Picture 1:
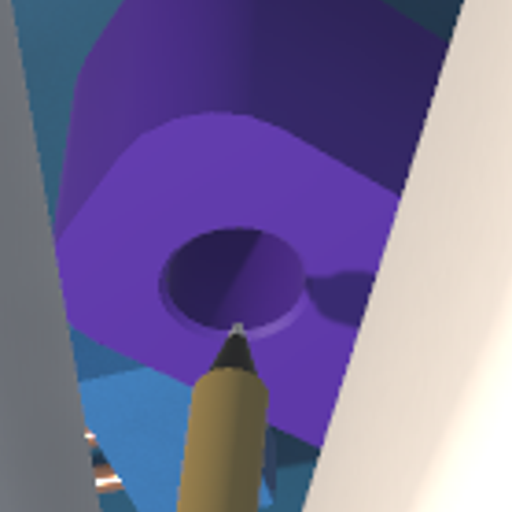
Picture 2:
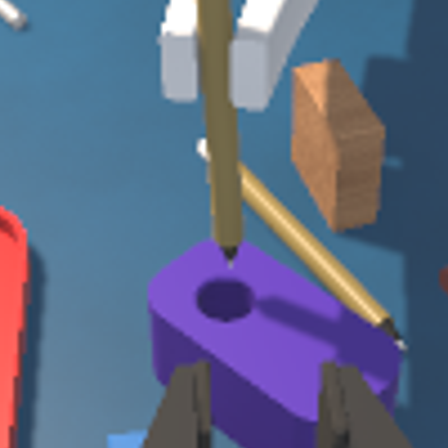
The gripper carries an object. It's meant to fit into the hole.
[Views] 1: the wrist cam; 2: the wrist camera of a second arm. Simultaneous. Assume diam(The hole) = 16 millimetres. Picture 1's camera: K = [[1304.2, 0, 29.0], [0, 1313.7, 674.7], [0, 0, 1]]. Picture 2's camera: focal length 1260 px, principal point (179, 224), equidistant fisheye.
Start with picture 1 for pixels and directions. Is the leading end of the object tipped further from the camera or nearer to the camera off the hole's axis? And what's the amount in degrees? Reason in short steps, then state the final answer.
Leading end at (238, 325)
20 mm back along its center line: (222, 465)
If it were straight, that would be at (230, 470)
The difference has a component of 4.1 px nearer to the camera
At about 6.12 px/mm, that's 4.1 / 6.12 = 0.7 mm
Its tail end leans asin(0.7 / 20) = 2° that way, so its leading end points further from the camera
Final answer: Further, 2 degrees
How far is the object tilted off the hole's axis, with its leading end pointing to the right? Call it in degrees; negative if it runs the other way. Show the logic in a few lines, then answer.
Leading end at (238, 325)
20 mm back along its center line: (222, 465)
If it were straight, that would be at (230, 470)
The difference has a component of 8.6 px to the left
At about 9.8 px/mm, that's 8.6 / 9.8 = 0.9 mm
Its tail end leans asin(0.9 / 20) = 3° that way, so its leading end points to the right
Final answer: 3
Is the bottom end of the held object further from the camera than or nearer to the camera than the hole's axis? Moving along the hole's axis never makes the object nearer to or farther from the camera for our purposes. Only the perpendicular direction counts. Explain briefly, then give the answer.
Picture 1: leading end at (238, 325), hole at (234, 287)
Picture 2: leading end at (230, 265), hole at (226, 297)
Let g be the gap along the axis, d the offset away from picture 1's camera, and s the offset to the right in picture 1
s ≈ 0.6 mm
In picture 1 it looks 4.0 mm out along the axis: 0.7 g + 0.71 d = 4.0
In picture 2 it looks 8.6 mm out along the axis: 0.68 g - 0.72 d - 0.14 s = 8.6
Solving: g = 9.2 mm, d = -3.4 mm
Final answer: Nearer
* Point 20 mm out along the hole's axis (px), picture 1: (227, 422)
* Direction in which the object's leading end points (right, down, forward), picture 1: [0.16, -0.85, 0.50]
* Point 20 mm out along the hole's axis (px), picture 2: (225, 245)
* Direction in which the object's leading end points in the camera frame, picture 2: [0.07, 0.75, 0.65]
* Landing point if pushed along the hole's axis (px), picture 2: (230, 289)
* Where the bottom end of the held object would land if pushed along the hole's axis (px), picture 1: (241, 265)
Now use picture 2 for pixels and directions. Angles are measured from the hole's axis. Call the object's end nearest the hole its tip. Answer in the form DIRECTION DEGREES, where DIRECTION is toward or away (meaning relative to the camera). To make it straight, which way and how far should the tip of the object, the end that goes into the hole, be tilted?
away 2
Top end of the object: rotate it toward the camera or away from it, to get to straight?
Toward
